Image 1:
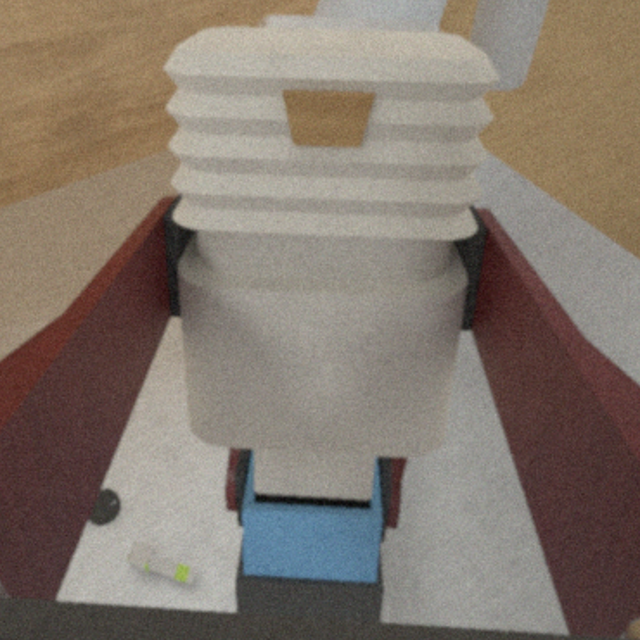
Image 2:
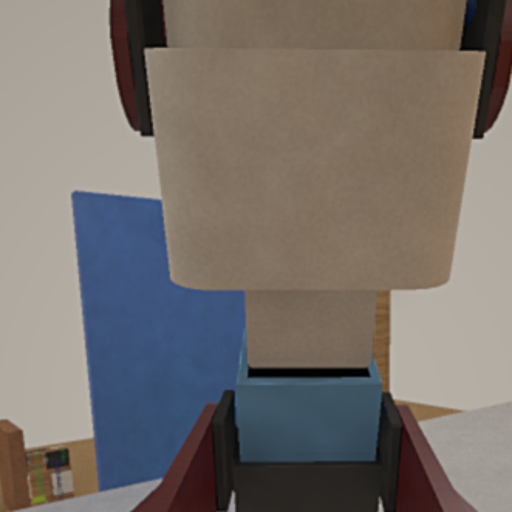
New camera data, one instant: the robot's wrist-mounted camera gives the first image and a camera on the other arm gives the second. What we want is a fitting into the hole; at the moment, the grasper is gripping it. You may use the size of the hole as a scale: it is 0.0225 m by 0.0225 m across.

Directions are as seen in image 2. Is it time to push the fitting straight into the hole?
Yes. It's lined up and straight, so slide it straight in.
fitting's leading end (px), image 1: [314, 455]
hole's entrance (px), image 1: [314, 461]
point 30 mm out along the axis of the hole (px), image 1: [318, 339]
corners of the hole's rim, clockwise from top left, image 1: [265, 420], [366, 425], [371, 510], [253, 503]
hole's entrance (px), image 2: [306, 351]
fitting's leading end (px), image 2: [306, 343]
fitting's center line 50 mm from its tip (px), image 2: [312, 35]
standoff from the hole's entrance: 2 mm
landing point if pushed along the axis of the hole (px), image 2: [306, 351]
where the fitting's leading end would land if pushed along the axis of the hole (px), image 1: [314, 461]
